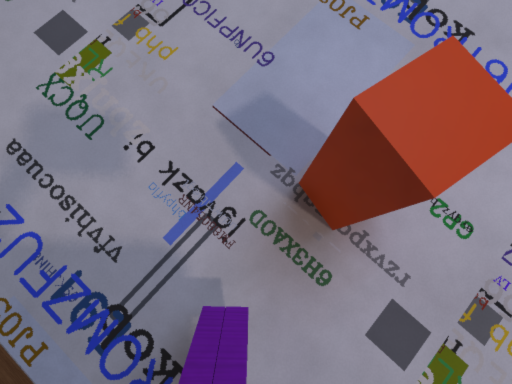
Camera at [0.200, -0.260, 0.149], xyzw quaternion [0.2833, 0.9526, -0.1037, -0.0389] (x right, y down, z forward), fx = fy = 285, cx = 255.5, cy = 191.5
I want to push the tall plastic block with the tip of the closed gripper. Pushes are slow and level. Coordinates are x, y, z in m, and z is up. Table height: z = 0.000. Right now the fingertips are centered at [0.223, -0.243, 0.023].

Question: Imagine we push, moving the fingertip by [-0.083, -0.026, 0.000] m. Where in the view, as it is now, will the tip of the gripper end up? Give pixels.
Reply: [347, 168]

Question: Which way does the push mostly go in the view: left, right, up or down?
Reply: up

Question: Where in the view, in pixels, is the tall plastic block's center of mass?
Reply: [373, 164]

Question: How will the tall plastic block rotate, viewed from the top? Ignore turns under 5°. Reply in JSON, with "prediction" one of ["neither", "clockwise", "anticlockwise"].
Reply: {"prediction": "clockwise"}
